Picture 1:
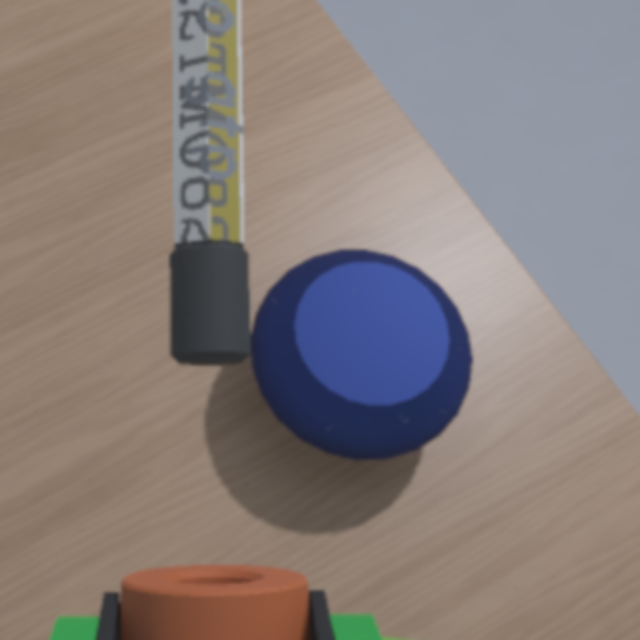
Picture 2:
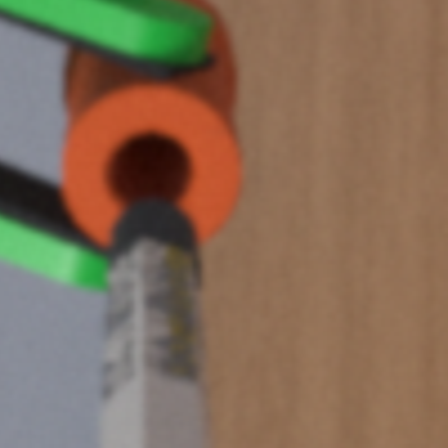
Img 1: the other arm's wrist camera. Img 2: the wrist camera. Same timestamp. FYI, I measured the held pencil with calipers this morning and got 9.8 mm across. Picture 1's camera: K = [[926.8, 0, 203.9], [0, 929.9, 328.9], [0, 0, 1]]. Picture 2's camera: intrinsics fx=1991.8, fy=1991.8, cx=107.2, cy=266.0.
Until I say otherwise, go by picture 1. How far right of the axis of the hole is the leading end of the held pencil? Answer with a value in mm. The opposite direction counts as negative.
-0.1
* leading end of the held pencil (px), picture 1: (210, 363)
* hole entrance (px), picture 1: (214, 576)
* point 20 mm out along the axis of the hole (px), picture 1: (212, 405)
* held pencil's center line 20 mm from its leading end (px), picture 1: (208, 201)
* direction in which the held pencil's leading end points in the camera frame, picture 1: [0.01, 0.99, -0.12]
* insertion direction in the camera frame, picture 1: [0.01, 0.99, -0.12]
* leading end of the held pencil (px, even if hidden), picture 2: (153, 238)
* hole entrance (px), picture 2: (152, 173)
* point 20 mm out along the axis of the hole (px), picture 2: (153, 225)
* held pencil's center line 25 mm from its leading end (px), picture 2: (155, 320)
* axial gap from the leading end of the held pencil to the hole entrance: 25.1 mm
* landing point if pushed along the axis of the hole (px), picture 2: (152, 172)
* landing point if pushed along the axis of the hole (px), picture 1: (212, 576)
